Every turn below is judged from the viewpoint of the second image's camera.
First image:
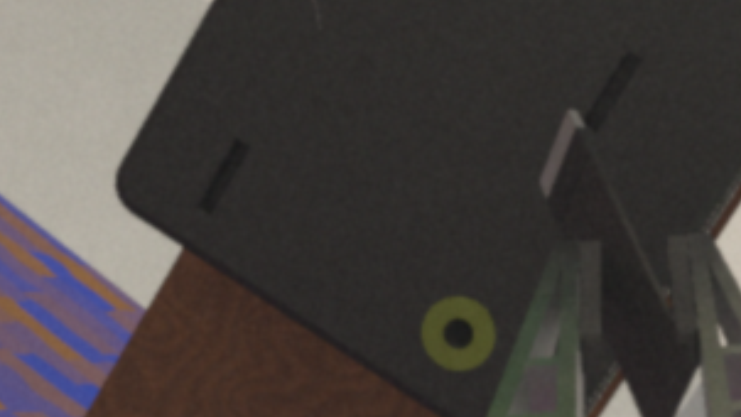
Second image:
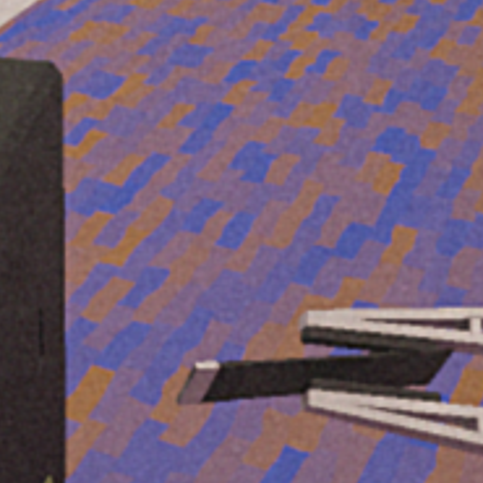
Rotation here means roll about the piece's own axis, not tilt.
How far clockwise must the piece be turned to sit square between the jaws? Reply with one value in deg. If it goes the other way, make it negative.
25

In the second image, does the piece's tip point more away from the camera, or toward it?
Toward
